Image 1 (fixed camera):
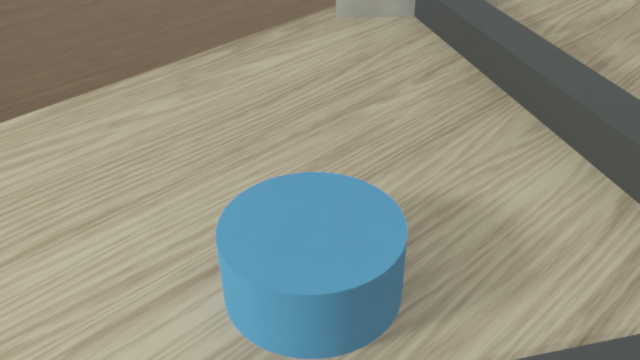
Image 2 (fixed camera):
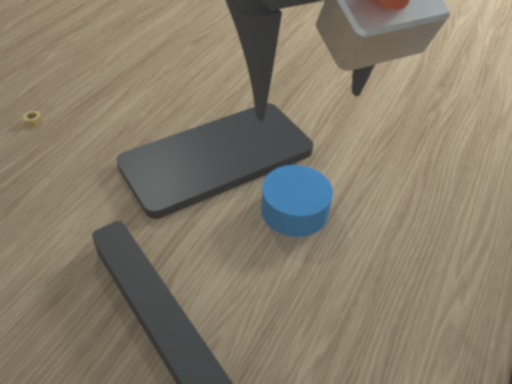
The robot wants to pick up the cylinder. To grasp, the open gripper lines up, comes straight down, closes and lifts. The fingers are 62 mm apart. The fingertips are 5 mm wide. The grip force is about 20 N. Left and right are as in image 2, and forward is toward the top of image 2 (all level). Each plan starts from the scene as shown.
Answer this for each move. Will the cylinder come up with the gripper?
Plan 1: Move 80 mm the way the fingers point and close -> Yes.
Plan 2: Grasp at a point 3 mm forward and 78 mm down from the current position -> Yes.
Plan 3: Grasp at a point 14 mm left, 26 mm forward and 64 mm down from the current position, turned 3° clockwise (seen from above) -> No.
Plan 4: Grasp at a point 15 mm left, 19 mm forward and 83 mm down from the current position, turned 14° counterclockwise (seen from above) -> No.
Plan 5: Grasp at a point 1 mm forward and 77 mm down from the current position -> Yes.
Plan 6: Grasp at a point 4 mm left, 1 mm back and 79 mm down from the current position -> Yes.
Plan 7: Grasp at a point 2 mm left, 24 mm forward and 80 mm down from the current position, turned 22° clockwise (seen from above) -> No.
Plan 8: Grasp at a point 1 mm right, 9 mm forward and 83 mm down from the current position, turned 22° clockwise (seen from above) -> Yes.
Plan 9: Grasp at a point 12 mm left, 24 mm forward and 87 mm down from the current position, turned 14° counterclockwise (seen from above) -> No.
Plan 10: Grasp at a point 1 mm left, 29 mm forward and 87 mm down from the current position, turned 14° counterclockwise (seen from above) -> No.
